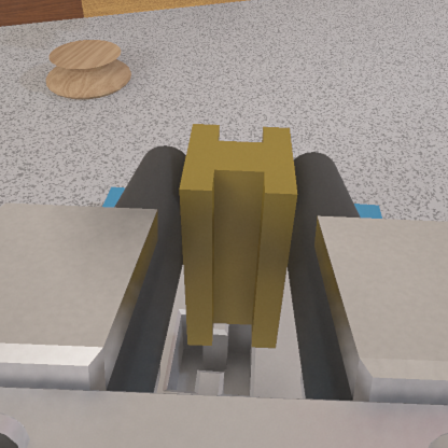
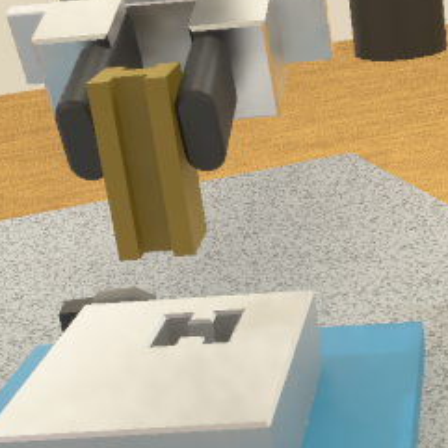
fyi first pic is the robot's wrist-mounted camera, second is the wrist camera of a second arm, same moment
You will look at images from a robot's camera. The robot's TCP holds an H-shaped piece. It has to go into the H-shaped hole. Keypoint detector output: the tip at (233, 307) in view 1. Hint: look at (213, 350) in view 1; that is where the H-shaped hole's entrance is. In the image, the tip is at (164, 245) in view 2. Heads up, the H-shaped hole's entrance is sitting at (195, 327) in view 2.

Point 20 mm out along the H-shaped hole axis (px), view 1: (213, 305)
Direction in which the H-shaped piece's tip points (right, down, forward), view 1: [-0.04, 0.83, 0.56]
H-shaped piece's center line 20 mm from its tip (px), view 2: (151, 172)
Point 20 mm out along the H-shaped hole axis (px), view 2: (183, 257)
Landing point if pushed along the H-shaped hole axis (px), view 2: (178, 325)
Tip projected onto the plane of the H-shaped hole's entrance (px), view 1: (231, 359)
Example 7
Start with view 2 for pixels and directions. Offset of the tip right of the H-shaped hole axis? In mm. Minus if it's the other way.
-4
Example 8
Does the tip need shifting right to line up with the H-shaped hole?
Yes
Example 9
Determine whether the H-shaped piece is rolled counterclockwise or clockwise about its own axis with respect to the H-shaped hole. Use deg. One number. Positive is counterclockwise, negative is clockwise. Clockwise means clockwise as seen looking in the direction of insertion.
2
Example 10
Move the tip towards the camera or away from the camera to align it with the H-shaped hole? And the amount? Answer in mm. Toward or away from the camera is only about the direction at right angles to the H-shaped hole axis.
3 mm towards
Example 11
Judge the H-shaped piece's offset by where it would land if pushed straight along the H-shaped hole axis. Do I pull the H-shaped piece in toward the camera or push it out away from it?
Pull it in toward the camera, 3 mm.
